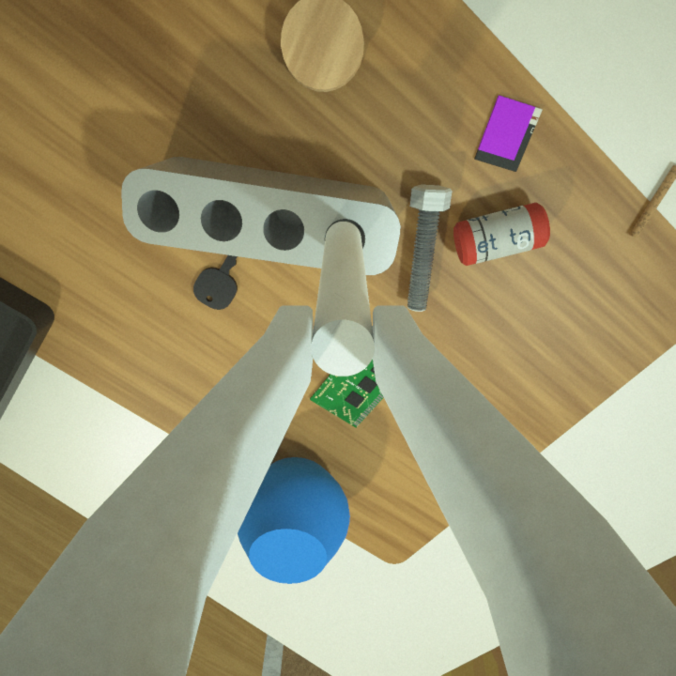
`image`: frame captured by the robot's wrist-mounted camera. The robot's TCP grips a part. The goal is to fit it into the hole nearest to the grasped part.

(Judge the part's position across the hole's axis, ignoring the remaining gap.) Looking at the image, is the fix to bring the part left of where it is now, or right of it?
The fix is to bring it right.
